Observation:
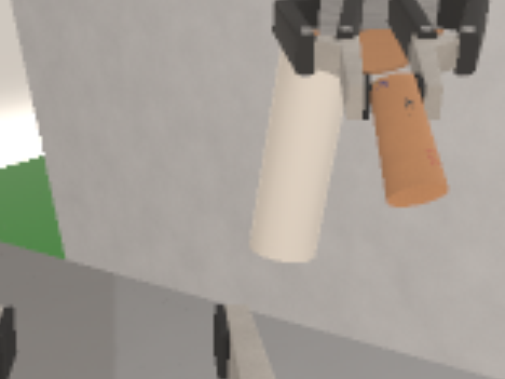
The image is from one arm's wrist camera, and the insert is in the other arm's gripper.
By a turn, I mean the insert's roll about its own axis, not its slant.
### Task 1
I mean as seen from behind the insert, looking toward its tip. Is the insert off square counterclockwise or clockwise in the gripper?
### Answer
Clockwise
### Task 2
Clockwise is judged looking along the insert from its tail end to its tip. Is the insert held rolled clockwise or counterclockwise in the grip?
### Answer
Clockwise
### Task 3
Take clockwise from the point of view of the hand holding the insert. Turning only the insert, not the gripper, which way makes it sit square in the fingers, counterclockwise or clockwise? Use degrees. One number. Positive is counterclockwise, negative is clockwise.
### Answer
15.6
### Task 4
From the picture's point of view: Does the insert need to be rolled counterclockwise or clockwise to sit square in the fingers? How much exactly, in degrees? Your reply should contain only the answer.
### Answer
15.6 degrees clockwise
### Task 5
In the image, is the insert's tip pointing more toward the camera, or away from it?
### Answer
Toward
